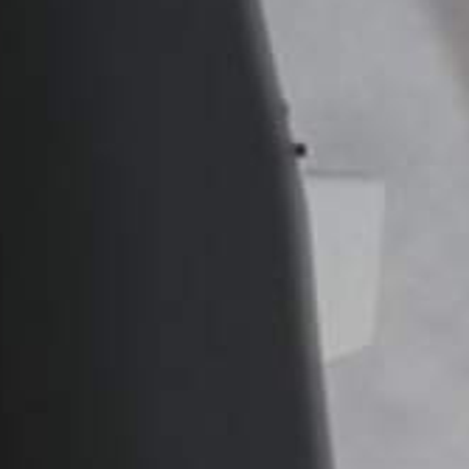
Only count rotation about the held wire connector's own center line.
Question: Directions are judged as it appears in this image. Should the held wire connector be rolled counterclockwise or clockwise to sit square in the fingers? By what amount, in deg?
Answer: counterclockwise, 5 deg
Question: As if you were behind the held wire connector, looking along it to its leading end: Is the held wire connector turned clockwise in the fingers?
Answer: yes
